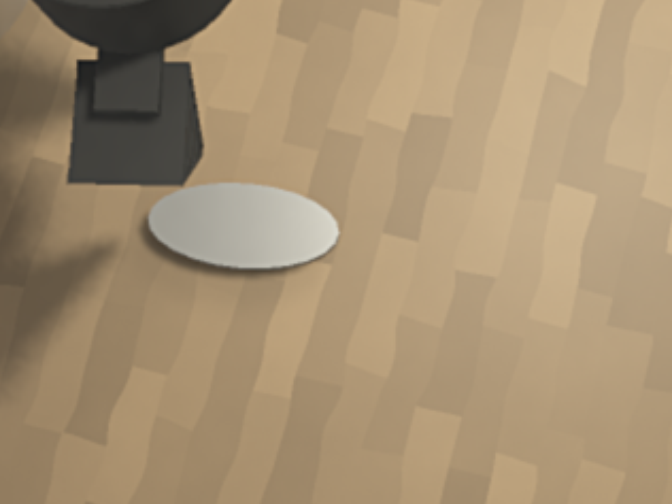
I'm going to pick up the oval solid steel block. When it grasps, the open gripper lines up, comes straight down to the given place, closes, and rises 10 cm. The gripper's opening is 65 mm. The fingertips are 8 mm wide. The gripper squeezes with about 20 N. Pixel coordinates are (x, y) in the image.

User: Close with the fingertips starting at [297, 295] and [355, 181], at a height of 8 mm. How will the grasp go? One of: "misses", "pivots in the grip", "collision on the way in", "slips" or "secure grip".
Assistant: slips
